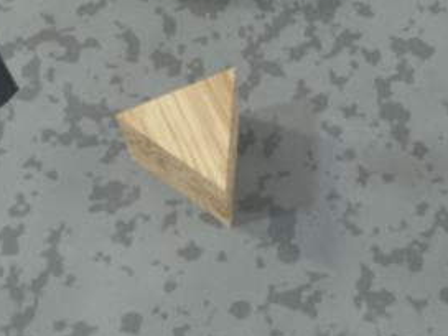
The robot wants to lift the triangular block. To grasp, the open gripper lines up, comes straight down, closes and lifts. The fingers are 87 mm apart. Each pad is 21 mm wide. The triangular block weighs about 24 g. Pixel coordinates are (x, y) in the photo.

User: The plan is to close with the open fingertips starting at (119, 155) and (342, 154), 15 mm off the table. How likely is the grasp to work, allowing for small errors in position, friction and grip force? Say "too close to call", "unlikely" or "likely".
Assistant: too close to call
